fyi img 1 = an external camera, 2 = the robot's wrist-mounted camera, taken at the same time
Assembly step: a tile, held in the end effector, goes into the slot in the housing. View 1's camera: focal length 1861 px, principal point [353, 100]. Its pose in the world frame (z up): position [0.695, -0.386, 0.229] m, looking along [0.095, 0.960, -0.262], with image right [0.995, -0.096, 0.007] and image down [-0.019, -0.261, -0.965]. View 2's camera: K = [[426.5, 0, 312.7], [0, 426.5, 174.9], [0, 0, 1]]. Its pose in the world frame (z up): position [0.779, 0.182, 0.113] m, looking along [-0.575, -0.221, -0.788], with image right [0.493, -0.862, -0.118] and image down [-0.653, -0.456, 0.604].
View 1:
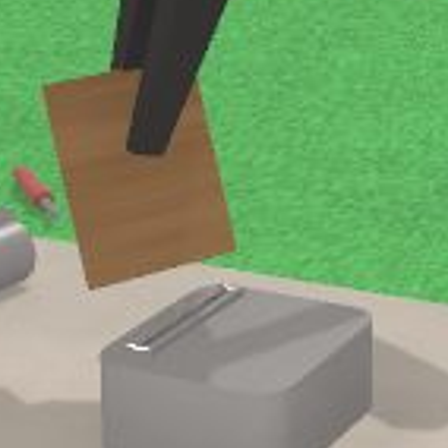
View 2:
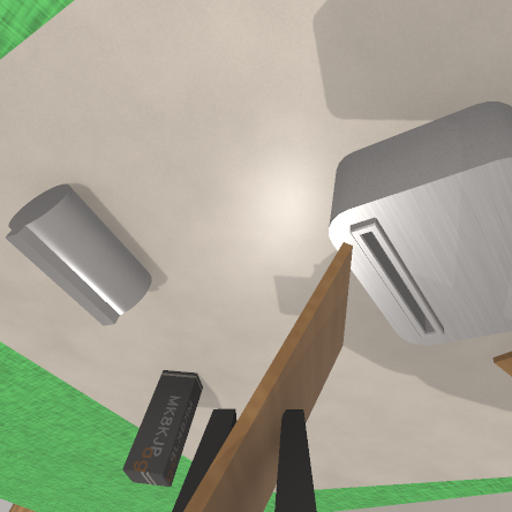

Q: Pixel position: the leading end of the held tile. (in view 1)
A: [164, 270]

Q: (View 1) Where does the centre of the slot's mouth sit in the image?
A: [187, 314]

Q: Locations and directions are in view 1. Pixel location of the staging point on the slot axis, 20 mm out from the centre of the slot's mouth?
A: [186, 248]

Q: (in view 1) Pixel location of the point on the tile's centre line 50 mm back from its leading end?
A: [125, 104]

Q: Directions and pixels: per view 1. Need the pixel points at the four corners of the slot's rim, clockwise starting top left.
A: [138, 343], [224, 286], [233, 287], [147, 345]

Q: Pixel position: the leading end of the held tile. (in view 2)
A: [343, 299]

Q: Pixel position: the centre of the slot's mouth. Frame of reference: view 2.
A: [401, 288]

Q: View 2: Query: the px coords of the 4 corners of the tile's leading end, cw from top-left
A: [343, 241], [353, 245], [343, 345], [335, 341]

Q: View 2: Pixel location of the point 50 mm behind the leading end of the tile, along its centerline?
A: [244, 489]

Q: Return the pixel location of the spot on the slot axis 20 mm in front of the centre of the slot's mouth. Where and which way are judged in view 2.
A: [404, 350]

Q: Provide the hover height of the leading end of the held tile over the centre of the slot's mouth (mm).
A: 8 mm

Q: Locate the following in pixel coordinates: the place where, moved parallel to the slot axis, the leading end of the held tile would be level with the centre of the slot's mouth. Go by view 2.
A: [345, 278]

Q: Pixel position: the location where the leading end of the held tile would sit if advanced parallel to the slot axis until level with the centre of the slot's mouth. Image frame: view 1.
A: [165, 295]

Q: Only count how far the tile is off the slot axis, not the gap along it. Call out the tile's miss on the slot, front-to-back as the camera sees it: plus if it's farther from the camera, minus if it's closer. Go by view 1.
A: +16 mm

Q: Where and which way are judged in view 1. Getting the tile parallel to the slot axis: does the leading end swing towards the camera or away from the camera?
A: away

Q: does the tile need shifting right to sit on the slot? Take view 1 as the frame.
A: yes

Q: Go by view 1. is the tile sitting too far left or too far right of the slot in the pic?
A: too far left

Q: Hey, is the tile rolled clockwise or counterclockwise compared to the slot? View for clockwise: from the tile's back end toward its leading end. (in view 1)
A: clockwise

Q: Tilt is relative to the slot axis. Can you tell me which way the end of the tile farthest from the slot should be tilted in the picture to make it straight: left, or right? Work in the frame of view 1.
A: Right

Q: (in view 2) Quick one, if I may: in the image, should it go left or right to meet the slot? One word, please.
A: right

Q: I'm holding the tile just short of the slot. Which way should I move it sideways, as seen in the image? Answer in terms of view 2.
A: Right.

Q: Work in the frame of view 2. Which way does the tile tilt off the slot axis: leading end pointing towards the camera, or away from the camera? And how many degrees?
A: towards, 1°

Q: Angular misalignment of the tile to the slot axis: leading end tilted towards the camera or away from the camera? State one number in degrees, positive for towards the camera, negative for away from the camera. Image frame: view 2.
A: 1
